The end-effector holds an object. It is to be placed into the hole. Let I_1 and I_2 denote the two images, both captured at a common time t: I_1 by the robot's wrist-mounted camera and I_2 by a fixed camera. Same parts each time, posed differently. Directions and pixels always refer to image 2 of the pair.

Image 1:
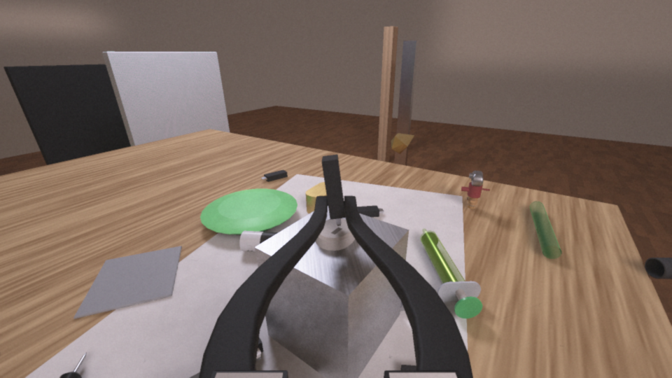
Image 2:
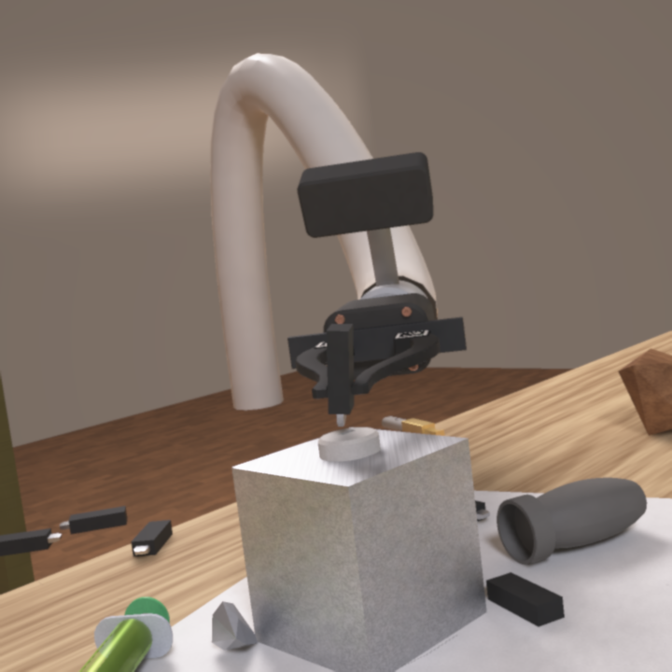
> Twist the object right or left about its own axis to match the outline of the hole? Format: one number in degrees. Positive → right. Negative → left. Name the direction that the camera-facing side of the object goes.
-36

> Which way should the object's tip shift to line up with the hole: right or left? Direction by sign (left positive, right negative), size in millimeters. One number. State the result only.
-1.6

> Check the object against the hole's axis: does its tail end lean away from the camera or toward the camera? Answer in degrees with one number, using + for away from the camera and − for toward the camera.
-7

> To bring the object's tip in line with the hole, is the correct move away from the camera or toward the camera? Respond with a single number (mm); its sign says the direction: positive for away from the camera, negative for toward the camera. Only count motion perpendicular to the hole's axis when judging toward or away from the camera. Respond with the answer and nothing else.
1.2

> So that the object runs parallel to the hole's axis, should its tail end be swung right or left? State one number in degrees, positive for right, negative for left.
-6

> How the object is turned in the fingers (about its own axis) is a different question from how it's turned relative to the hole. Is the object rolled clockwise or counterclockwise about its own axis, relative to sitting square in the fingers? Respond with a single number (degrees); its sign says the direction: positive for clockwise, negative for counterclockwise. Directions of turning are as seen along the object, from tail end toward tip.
0

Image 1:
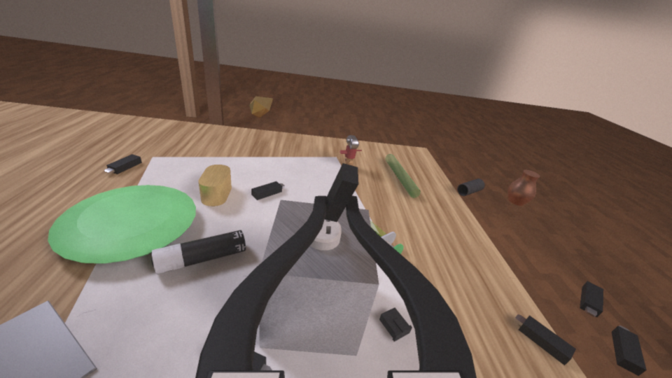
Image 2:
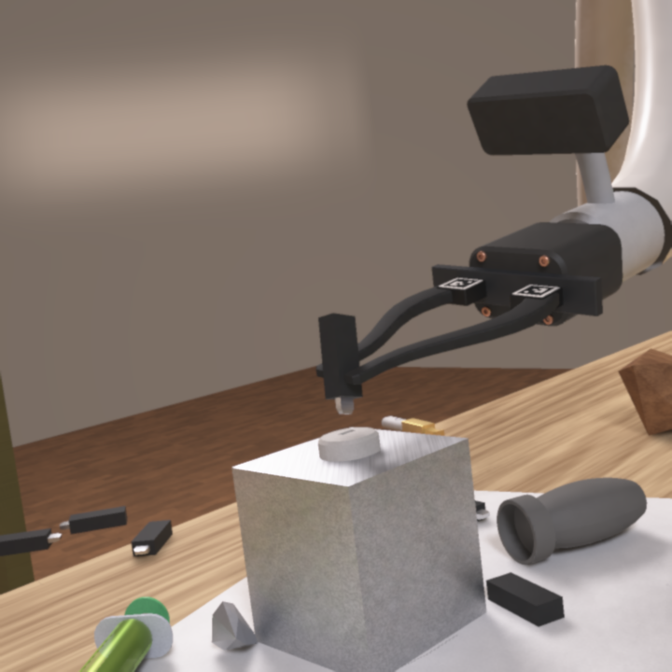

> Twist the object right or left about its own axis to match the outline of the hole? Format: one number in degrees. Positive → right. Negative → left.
-3

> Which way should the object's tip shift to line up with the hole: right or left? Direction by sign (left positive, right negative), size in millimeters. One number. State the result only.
0.3

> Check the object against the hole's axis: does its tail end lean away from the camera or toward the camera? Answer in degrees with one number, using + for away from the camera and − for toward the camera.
18

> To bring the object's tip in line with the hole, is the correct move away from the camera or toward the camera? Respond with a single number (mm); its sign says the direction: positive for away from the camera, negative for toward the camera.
2.2

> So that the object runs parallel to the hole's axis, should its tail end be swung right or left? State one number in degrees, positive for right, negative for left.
-2

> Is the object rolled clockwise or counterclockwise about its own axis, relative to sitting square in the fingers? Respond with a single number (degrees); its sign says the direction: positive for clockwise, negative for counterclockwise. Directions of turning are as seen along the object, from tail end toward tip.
1

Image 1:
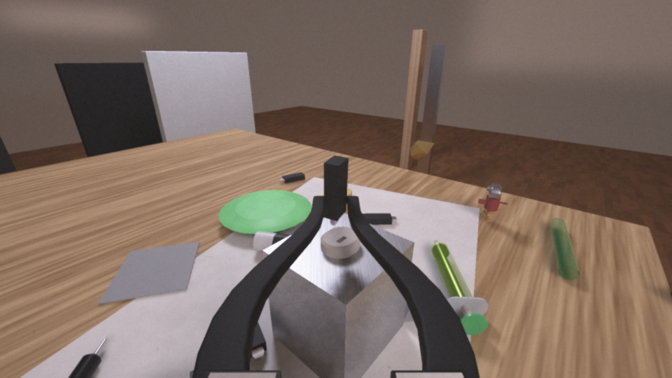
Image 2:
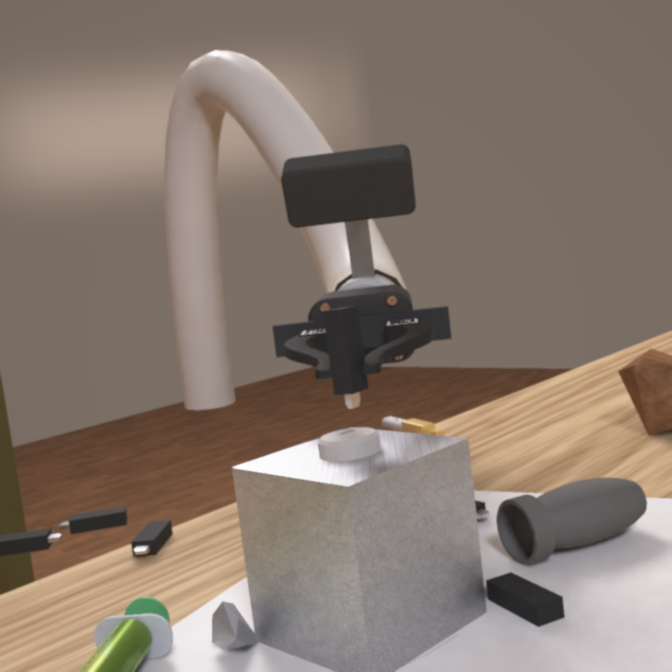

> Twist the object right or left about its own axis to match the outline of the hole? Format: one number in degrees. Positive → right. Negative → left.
-16

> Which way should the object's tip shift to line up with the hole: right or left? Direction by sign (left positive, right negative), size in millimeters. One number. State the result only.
3.7

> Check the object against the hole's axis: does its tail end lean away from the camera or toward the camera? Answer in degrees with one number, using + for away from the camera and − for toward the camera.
3

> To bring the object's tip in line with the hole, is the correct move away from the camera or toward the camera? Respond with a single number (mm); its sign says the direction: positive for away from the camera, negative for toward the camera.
2.1

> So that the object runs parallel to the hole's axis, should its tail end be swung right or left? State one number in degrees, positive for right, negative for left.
1

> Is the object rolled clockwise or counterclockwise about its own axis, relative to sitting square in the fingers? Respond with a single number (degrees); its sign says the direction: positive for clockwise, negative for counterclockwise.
25
